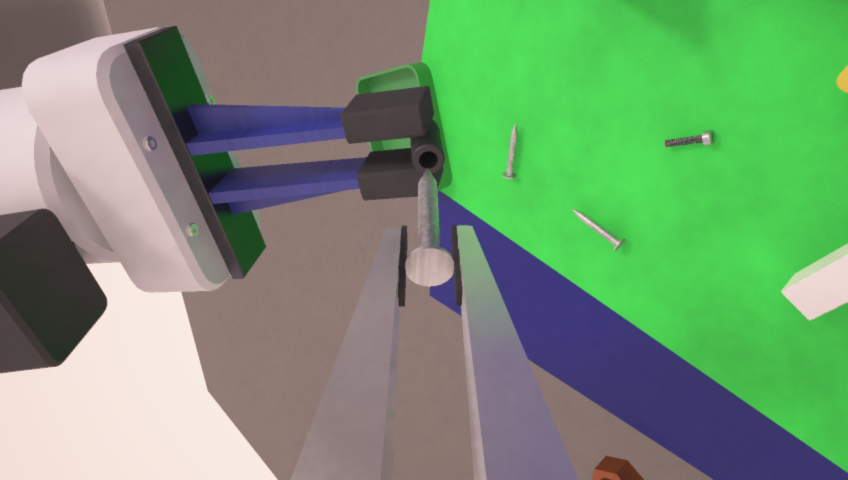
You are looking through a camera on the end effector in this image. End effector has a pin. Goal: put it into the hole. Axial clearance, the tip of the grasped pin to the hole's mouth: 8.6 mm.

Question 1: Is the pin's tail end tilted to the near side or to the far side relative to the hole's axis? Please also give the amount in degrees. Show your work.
If it were straight, the pin would be seen about 28° from end-on
It's seen about 31° from end-on
Its tail end leans 31 - 28 = 3° to the far side, so its tip points to the near side
=> 3° to the far side
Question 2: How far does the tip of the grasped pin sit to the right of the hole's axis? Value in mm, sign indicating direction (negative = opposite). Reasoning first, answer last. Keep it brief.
Tip at (427, 170), hole at (428, 160)
Gap along the axis ≈ 8.6 mm
Pushed straight in, it lands at (425, 157)
Its miss has a component of 2.2 px left
Scale that way ≈ 3.14 px/mm
Offset = 2.2 / 3.14 = 0.7 mm
=> -0.7
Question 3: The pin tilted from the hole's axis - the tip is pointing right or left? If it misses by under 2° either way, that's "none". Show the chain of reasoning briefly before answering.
Tip at (427, 170)
30 mm back along its center line: (428, 229)
If it were straight, that would be at (434, 223)
The difference has a component of 5.9 px left
At about 3.85 px/mm, that's 5.9 / 3.85 = 1.5 mm
Its tail end leans asin(1.5 / 30) = 3° that way, so its tip points right
=> right
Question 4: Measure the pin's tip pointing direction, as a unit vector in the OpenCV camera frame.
[-0.01, -0.62, 0.78]
